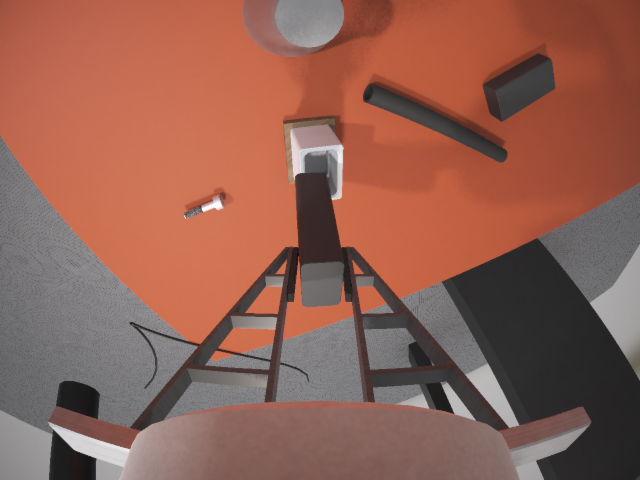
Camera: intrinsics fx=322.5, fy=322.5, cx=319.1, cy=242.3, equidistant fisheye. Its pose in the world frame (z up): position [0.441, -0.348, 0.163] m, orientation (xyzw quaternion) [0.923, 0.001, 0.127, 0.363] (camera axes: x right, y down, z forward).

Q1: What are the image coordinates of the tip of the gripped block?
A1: (311, 195)
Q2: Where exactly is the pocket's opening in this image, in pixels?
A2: (322, 175)
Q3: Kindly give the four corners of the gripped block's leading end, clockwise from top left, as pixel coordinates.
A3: (294, 173), (327, 171), (325, 215), (296, 216)
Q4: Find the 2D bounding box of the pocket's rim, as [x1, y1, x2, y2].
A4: [304, 149, 338, 200]
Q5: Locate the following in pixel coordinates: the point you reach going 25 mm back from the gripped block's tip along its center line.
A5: (314, 227)
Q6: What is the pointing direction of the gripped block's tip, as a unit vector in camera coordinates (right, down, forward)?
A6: [-0.09, -0.70, 0.71]
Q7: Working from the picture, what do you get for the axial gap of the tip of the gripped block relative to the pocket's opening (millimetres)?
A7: 9.6
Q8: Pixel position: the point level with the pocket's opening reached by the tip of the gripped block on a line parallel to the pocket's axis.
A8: (307, 185)
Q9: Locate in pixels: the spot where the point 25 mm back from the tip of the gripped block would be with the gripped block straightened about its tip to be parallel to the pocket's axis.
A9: (322, 225)
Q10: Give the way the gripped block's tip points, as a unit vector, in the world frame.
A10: [0.15, 0.03, -0.99]
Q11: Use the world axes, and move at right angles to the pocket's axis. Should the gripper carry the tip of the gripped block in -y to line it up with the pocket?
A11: No
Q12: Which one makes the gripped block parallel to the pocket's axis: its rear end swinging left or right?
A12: Right
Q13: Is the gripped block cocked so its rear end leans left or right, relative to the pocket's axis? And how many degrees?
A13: 8.3 degrees left
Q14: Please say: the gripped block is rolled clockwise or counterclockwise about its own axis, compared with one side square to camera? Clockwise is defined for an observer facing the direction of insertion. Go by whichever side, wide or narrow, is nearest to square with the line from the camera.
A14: Clockwise
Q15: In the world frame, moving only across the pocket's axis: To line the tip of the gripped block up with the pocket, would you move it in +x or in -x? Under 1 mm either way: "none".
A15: +x
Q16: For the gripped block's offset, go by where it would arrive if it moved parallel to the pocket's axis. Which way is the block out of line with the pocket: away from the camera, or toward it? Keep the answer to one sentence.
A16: It is out of line away from the camera.
